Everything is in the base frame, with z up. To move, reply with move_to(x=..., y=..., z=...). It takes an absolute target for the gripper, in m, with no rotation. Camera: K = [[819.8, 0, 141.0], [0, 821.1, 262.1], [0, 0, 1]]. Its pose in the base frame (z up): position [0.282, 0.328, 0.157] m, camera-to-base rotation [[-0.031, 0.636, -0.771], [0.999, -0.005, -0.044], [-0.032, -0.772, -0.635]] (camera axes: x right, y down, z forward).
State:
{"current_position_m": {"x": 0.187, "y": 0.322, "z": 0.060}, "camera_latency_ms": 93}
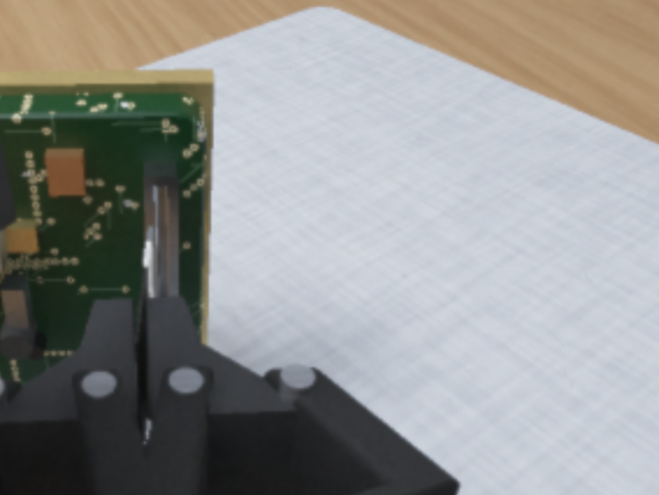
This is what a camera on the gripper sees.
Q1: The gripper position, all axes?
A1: {"x": 0.187, "y": 0.322, "z": 0.060}
